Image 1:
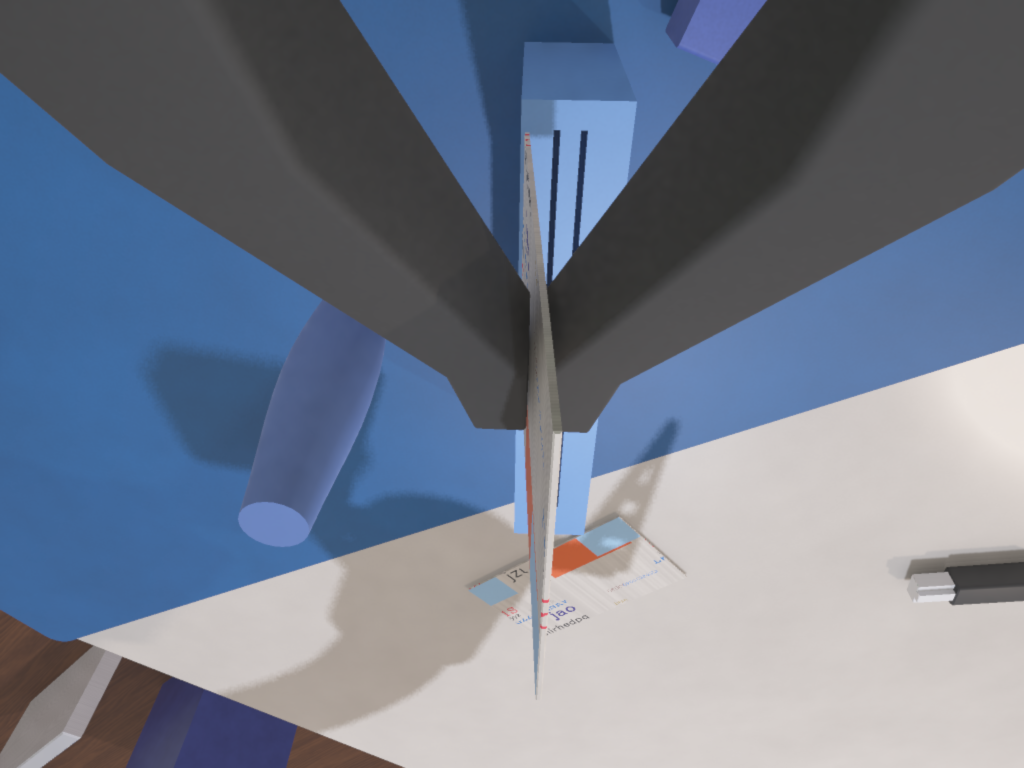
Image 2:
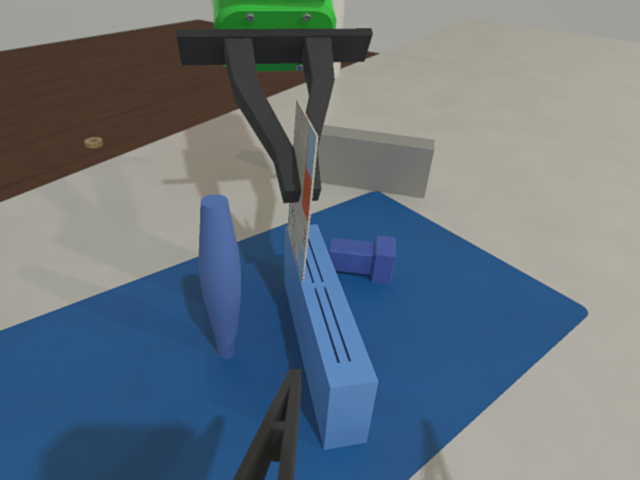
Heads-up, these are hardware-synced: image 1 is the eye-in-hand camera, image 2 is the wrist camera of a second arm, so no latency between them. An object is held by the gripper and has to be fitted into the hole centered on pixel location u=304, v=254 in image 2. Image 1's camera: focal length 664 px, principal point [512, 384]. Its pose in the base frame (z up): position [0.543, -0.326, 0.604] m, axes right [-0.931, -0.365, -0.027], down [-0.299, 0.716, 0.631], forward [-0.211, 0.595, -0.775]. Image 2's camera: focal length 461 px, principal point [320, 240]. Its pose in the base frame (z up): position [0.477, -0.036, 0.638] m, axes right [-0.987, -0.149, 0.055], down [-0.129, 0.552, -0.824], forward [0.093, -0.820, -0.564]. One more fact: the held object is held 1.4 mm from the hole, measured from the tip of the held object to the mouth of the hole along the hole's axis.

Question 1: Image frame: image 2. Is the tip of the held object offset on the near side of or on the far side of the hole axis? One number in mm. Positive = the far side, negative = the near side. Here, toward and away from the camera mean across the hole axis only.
-1

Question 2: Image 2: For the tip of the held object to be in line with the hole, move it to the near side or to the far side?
Far side

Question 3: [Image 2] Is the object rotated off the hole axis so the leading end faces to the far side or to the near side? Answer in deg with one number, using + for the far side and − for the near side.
-1

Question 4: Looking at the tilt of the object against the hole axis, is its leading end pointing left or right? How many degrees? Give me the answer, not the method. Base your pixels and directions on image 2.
Left, 2°

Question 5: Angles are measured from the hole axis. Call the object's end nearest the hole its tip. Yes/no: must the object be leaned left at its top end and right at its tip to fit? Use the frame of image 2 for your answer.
yes

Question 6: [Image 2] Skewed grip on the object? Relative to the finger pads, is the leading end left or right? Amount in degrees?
Left, 4°
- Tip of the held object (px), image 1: [524, 255]
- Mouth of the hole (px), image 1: [550, 253]
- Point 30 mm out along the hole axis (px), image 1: [553, 329]
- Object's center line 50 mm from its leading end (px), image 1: [533, 402]
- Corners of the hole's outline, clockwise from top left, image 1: [553, 134], [560, 134], [548, 348], [543, 348]
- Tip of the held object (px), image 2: [295, 253]
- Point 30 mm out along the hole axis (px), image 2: [306, 212]
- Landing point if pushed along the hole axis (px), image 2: [295, 255]
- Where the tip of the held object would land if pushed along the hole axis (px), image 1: [524, 252]
